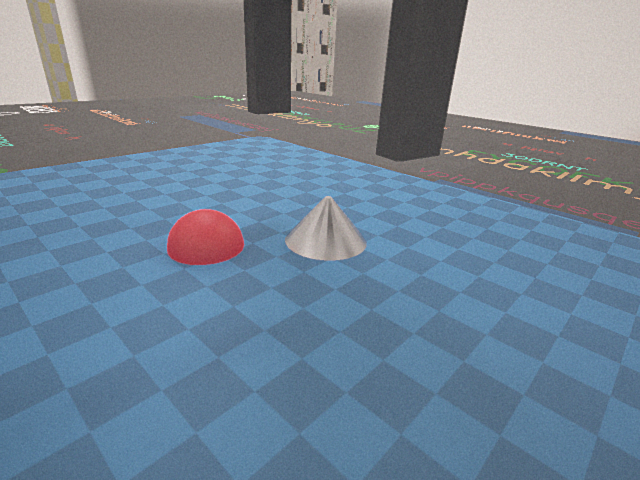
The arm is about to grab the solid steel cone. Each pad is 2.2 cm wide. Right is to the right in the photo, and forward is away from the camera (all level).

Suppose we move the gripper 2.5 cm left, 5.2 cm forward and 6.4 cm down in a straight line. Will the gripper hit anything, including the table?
Yes
